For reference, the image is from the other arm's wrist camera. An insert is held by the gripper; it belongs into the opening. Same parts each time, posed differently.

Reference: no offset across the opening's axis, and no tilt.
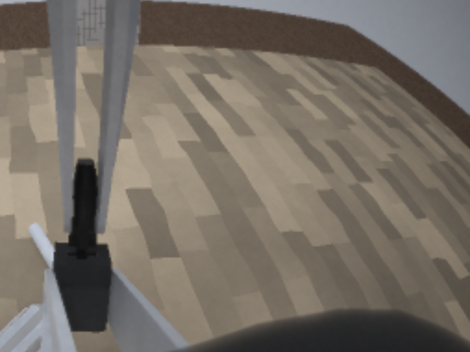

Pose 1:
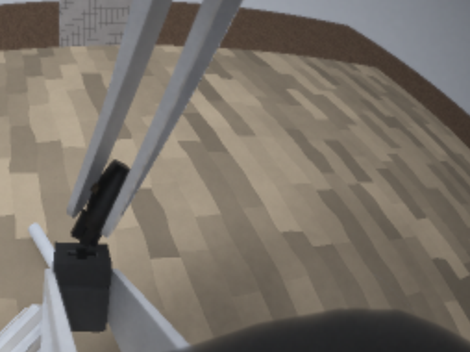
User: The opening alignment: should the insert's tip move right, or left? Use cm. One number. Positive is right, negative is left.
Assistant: 0.0

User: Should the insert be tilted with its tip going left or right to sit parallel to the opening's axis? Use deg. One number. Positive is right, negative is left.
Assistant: +24.5

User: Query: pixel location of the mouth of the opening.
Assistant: (82, 253)

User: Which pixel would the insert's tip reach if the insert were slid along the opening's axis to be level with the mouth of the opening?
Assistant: (82, 253)

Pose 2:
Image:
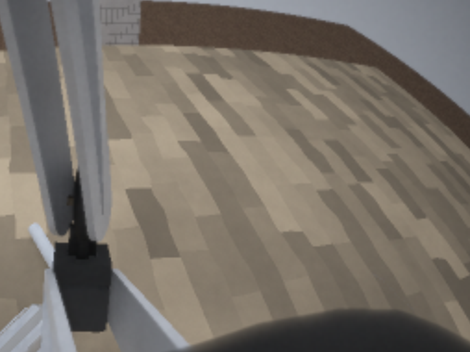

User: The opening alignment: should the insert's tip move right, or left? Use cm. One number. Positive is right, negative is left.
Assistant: 0.0

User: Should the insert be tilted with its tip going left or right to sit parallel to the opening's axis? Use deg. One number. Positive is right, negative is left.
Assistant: +0.4

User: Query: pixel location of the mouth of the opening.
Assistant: (82, 253)

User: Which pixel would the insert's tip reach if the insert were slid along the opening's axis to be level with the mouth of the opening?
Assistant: (82, 253)

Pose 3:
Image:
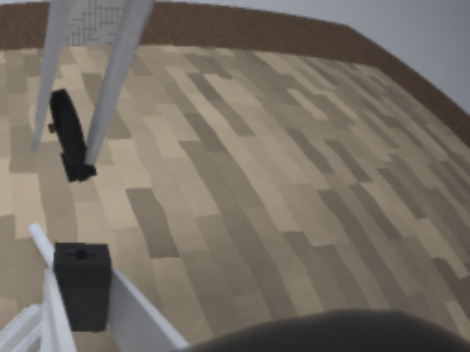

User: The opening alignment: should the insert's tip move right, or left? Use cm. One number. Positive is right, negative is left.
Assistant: +0.1

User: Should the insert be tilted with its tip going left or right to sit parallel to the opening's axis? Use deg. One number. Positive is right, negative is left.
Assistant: -17.4

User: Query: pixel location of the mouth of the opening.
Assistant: (82, 253)

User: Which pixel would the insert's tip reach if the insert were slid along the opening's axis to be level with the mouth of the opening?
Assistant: (79, 255)
